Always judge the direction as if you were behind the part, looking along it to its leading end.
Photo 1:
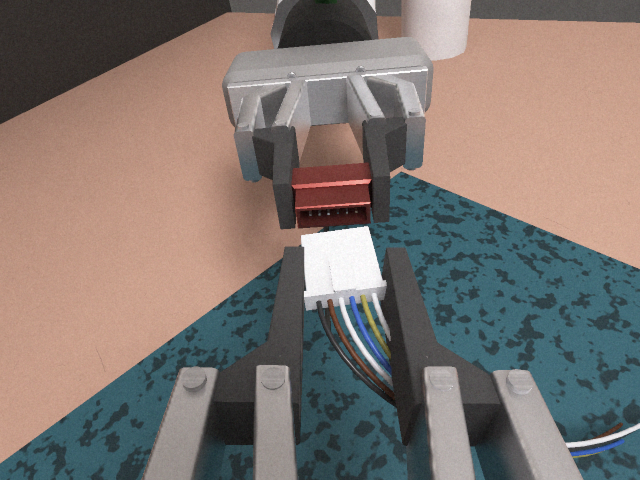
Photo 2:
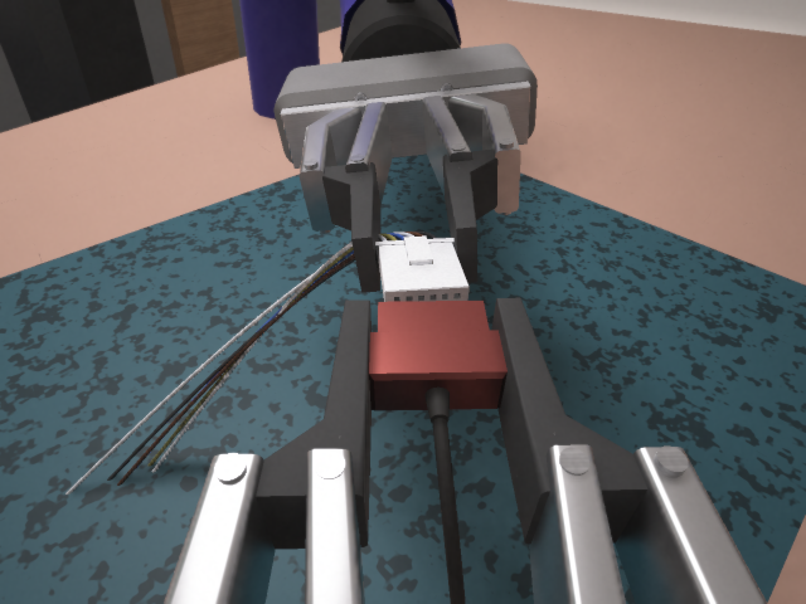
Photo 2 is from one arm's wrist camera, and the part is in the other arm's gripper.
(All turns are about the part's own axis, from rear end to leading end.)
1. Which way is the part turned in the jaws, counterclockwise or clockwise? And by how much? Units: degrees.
6 deg counterclockwise
